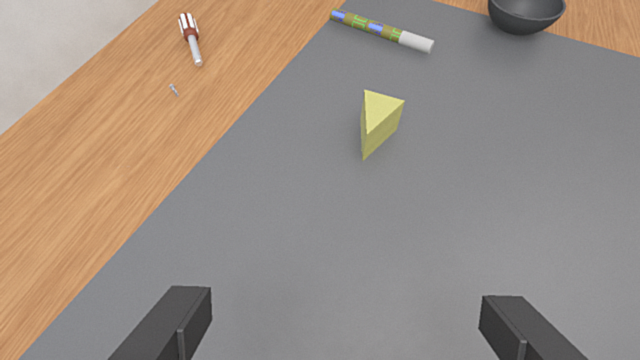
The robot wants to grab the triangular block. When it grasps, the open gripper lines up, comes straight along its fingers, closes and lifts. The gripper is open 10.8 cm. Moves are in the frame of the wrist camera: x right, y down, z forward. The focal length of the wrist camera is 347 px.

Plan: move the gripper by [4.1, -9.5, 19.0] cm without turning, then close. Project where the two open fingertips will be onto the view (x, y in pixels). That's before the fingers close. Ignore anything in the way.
[317, 132] and [431, 135]

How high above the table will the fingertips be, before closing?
2.2 cm

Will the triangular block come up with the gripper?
Yes
